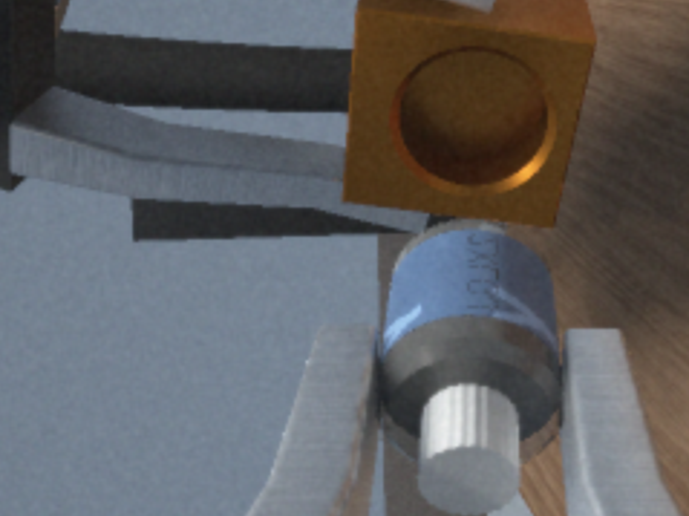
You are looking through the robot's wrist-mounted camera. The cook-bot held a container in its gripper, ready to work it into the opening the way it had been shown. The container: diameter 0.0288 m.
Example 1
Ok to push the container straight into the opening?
Yes. It's lined up and straight, so slide it straight in.
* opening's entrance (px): (473, 125)
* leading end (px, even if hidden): (472, 280)
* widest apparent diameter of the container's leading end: 137 px
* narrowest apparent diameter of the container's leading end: 110 px
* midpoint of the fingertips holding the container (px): (470, 372)
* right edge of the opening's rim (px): (548, 126)
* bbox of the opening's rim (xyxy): [398, 54, 548, 189]
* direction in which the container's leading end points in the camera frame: [0.01, -0.56, 0.83]
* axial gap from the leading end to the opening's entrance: 62 mm
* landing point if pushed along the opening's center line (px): (474, 124)
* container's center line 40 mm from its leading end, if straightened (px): (469, 443)
